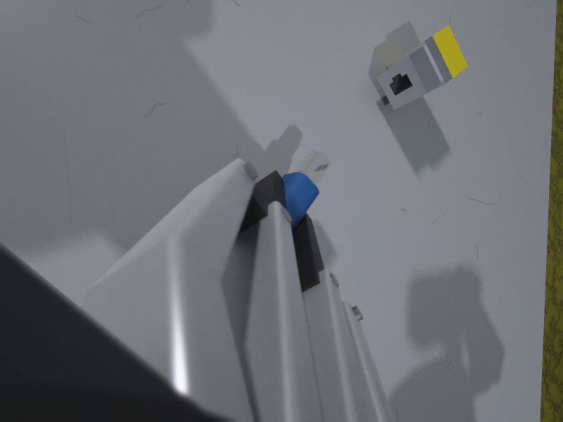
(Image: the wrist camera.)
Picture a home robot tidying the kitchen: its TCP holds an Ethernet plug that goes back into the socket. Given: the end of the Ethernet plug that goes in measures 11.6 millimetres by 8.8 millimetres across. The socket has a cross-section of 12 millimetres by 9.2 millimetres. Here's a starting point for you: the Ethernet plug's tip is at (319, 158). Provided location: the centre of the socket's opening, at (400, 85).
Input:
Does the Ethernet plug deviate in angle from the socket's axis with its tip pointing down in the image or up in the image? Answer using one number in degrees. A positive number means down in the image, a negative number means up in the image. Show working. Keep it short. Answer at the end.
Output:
Tip at (319, 158)
20 mm back along its center line: (295, 192)
If it were straight, that would be at (288, 182)
The difference has a component of 12.0 px down in the image
At about 2.38 px/mm, that's 12.0 / 2.38 = 5.0 mm
Its rear end leans asin(5.0 / 20) = 14° that way, so its tip points up in the image
Answer: -14

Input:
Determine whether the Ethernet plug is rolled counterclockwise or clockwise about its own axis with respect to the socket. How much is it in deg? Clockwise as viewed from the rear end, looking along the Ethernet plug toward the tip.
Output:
clockwise, 6°

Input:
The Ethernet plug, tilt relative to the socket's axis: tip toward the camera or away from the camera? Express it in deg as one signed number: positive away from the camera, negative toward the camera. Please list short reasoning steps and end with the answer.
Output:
Tip at (319, 158)
20 mm back along its center line: (295, 192)
If it were straight, that would be at (288, 182)
The difference has a component of 1.8 px away from the camera
At about 1.19 px/mm, that's 1.8 / 1.19 = 1.5 mm
Its rear end leans asin(1.5 / 20) = 4° that way, so its tip points toward the camera
Answer: -4

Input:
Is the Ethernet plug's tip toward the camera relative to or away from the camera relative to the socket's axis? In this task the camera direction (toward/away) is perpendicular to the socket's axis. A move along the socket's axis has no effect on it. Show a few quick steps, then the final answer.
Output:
Tip at (319, 158), socket at (400, 85)
Gap along the axis ≈ 83.1 mm
Pushed straight in, it lands at (415, 86)
Its miss has a component of 11.1 px toward the camera
Scale that way ≈ 1.68 px/mm
Offset = 11.1 / 1.68 = 6.6 mm
Answer: toward

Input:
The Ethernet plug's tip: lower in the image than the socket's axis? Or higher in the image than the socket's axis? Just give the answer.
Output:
lower

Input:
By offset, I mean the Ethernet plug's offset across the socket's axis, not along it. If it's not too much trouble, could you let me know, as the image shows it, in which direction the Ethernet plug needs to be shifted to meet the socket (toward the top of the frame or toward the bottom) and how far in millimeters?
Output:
Toward the top of the frame, 5.6 mm
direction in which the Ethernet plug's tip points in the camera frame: [0.56, -0.76, 0.32]
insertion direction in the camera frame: [0.70, -0.57, 0.43]
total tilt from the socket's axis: 15°
